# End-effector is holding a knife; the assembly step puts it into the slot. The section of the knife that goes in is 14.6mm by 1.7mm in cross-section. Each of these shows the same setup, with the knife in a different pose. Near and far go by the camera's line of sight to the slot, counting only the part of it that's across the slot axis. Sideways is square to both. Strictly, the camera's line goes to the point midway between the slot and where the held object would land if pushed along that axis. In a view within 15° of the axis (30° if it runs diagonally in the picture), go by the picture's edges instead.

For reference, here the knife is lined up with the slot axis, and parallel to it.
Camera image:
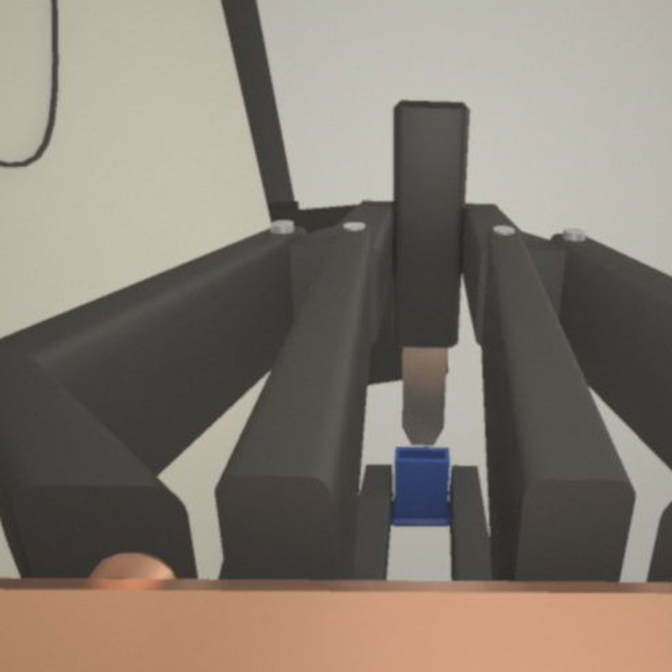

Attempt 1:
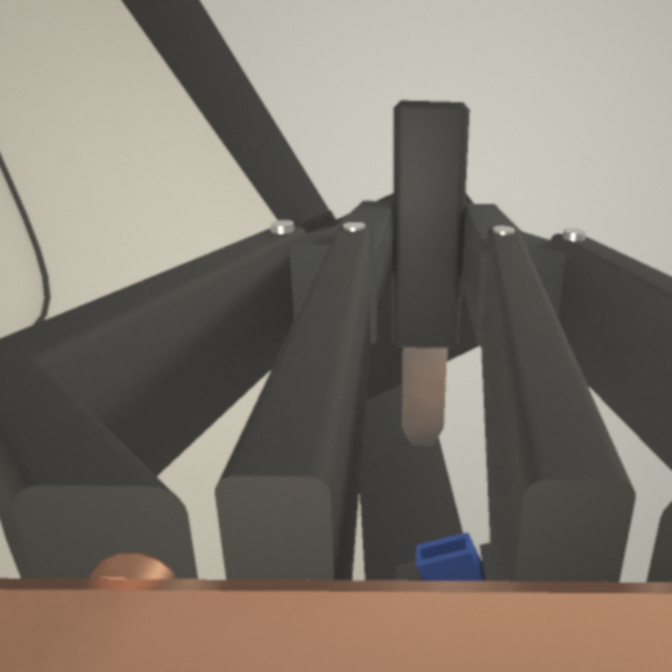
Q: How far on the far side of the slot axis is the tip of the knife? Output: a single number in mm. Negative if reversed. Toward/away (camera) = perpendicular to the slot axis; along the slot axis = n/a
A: 12
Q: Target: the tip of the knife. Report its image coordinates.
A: (422, 444)
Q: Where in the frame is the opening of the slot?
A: (442, 548)

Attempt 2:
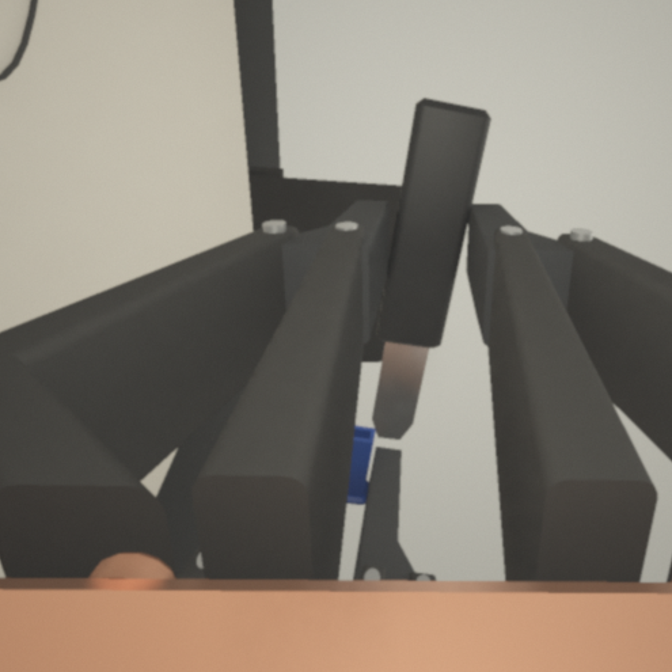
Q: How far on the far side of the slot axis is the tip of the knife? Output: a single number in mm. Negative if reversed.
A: -1
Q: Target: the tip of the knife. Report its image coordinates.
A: (389, 437)
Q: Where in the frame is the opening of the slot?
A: (347, 431)
